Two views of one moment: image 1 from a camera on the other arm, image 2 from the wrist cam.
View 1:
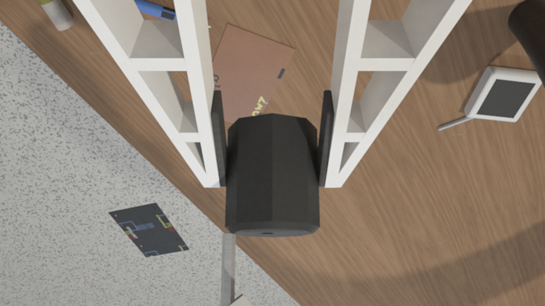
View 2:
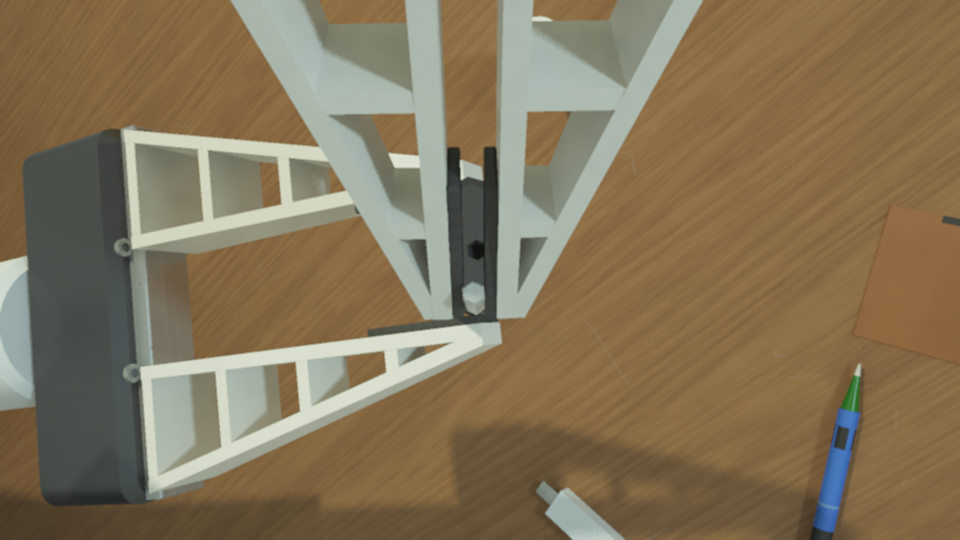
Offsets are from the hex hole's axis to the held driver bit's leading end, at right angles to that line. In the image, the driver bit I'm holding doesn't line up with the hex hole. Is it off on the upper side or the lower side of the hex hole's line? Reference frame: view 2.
lower
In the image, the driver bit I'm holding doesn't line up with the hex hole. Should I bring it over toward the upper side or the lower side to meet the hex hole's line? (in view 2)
upper
